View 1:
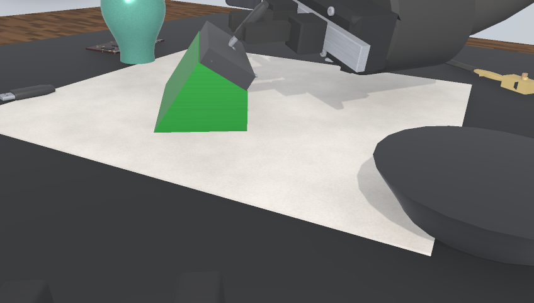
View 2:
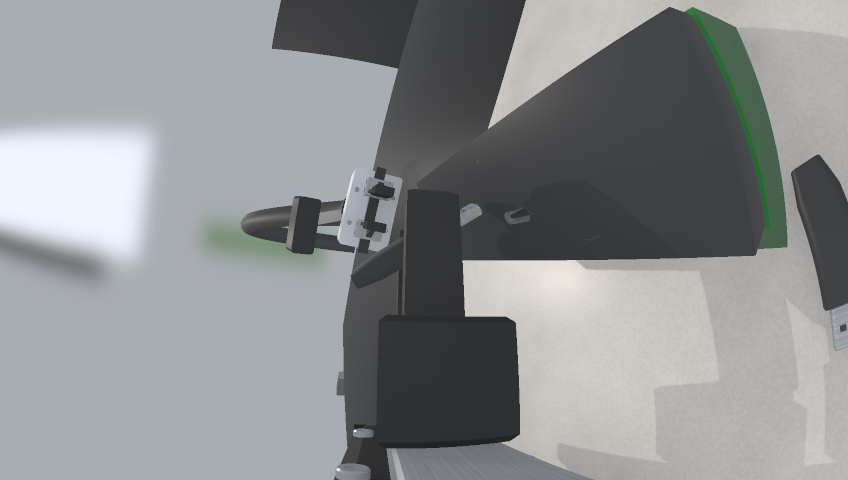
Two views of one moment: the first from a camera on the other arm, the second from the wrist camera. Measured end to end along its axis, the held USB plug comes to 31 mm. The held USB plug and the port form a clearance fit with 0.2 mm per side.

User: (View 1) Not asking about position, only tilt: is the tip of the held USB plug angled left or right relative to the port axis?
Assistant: Left
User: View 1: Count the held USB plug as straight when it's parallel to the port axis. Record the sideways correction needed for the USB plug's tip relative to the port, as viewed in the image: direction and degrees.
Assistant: Right, 9°
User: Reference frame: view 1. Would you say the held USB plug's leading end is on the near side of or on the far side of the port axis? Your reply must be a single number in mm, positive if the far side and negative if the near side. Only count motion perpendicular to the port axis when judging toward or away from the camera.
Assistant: -10
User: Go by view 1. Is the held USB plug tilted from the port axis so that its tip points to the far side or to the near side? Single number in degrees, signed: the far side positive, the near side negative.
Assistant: 18
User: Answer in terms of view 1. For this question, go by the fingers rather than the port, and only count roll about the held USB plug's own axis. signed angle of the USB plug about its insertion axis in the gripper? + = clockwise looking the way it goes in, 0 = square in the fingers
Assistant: +27°
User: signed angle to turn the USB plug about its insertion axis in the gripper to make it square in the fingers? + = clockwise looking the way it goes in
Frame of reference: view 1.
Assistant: -27°
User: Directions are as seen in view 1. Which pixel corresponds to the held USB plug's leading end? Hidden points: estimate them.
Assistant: (230, 43)
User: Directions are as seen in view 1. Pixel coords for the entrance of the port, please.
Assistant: (233, 48)
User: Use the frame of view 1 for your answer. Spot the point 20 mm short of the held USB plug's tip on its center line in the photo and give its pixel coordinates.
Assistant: (252, 18)
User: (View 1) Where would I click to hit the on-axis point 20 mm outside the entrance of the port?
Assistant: (251, 19)
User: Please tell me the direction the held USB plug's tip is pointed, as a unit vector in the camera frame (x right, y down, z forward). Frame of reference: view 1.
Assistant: [-0.65, 0.56, 0.52]
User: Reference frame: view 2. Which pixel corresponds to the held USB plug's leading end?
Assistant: (476, 208)
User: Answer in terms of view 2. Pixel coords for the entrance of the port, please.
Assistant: (516, 216)
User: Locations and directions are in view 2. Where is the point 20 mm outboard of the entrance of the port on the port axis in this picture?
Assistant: (433, 260)
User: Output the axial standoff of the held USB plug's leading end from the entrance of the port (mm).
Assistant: 3
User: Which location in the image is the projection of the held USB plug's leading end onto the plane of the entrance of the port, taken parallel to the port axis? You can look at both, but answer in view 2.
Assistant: (486, 203)
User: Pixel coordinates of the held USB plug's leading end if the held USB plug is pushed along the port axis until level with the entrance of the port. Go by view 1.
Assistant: (228, 47)
